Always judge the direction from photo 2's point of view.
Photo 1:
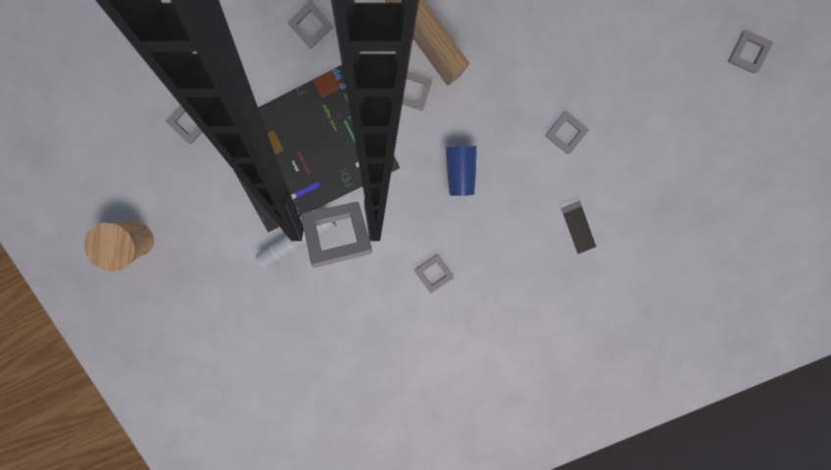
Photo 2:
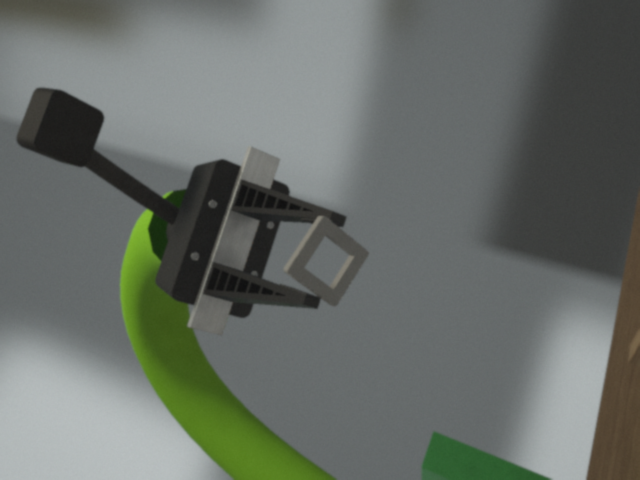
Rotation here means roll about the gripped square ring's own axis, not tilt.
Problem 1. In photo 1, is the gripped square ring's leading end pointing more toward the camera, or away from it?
away
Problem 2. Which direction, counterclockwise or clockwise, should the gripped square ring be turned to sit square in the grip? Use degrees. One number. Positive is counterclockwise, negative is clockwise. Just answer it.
17
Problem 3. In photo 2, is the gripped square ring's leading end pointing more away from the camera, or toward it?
toward
